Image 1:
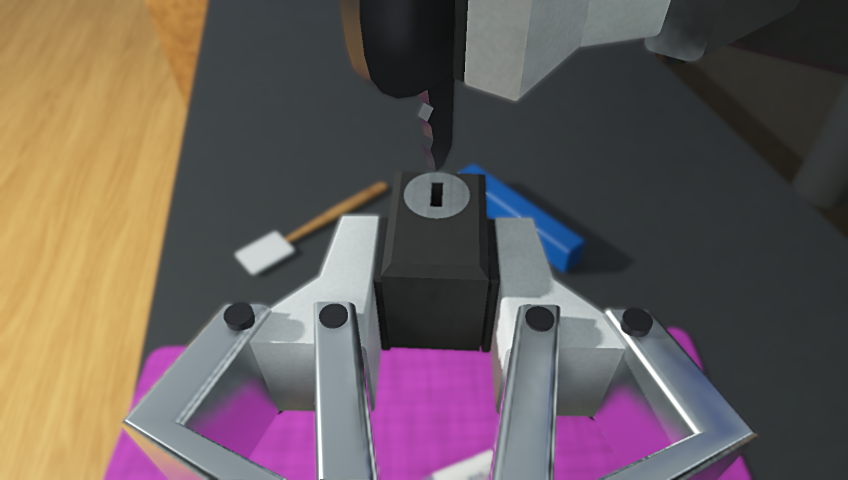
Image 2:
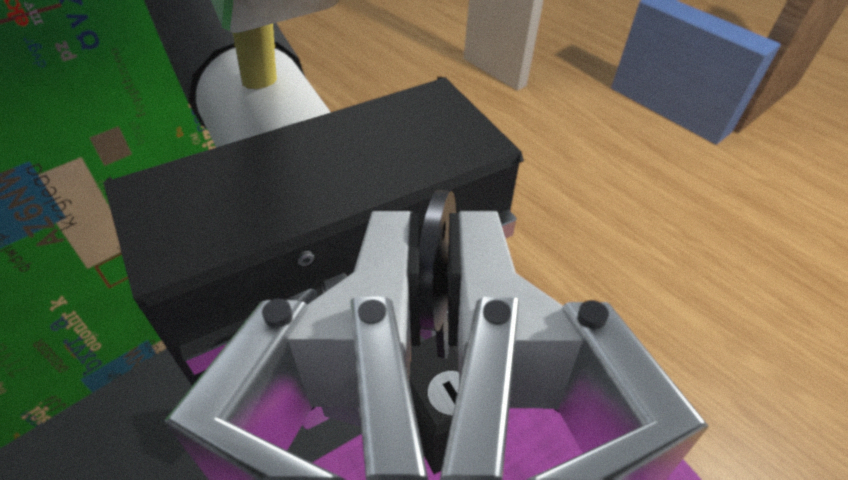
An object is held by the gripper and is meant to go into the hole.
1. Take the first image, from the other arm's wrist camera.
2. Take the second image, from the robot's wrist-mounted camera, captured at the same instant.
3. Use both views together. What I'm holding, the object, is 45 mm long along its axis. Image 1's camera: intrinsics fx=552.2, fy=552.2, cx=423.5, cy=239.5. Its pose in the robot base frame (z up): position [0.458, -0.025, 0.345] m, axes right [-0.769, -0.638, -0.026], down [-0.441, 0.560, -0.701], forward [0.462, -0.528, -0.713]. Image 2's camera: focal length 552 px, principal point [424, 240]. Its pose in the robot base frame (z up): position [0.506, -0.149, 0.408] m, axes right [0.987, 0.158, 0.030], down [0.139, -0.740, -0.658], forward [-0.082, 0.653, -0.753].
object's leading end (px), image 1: [435, 165]
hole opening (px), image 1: [436, 194]
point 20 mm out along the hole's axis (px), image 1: [437, 102]
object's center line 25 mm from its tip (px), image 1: [435, 30]
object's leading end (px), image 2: [444, 355]
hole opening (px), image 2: [451, 392]
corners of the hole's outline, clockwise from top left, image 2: [441, 384], [449, 380], [462, 400], [454, 404]
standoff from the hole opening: 10.9 mm
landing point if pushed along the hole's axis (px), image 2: [443, 378]
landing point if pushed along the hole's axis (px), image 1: [435, 212]

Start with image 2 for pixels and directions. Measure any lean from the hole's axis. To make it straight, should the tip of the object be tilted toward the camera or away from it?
The tip should be tilted 5° away from the camera.

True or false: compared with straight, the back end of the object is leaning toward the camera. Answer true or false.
false

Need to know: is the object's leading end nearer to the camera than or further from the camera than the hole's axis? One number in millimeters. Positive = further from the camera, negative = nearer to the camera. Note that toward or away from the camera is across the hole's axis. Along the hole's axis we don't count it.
3.9

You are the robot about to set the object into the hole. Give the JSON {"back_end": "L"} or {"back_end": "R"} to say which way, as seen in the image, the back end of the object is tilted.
{"back_end": "L"}

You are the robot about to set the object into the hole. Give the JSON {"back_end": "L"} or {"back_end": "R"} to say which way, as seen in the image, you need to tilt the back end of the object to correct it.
{"back_end": "R"}

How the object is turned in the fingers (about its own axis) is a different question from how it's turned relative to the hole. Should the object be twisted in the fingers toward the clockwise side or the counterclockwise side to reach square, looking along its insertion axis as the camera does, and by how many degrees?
the counterclockwise side, 11 degrees

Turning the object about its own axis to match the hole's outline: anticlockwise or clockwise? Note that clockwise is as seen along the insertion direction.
anticlockwise
